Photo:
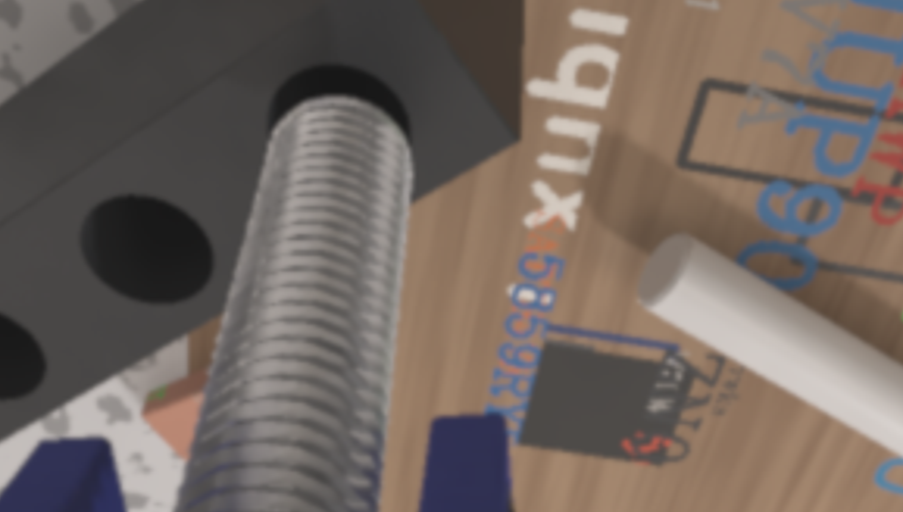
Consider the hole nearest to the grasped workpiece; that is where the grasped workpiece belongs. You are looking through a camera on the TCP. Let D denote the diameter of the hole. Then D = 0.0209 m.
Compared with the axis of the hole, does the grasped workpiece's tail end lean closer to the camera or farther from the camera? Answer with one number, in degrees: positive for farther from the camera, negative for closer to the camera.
-3
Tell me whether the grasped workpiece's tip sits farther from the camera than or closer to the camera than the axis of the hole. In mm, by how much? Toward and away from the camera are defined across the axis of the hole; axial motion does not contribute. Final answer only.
closer, 1 mm
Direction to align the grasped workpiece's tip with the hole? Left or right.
left
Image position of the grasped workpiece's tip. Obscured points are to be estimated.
(341, 159)
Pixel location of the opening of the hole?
(339, 131)
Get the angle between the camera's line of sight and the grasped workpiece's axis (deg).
29 degrees
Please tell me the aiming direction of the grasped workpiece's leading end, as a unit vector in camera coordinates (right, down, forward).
[0.00, -0.66, 0.75]
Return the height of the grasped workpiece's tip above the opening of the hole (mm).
9 mm
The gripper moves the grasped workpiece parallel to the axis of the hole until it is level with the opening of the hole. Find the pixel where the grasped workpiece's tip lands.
(348, 126)
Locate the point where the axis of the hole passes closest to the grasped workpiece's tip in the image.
(331, 163)
